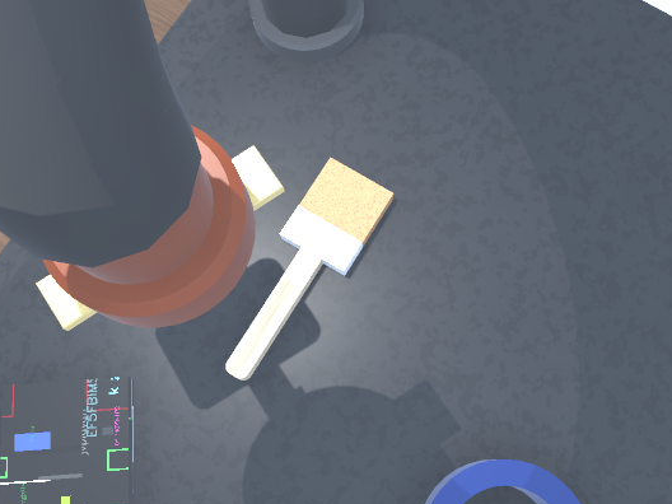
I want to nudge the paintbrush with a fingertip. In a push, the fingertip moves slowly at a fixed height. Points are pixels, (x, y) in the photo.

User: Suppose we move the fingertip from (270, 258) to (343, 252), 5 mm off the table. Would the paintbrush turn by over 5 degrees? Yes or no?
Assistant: Yes
